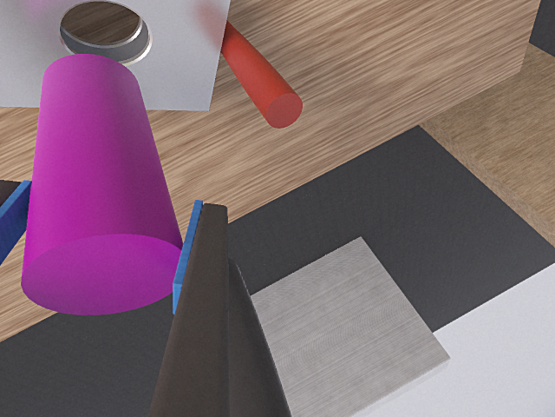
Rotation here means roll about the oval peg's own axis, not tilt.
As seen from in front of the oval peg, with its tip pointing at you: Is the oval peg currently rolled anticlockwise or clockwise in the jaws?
anticlockwise

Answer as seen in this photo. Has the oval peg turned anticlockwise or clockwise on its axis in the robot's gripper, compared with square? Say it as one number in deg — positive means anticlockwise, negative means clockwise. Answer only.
-7

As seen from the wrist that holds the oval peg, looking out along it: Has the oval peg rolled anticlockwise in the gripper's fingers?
no
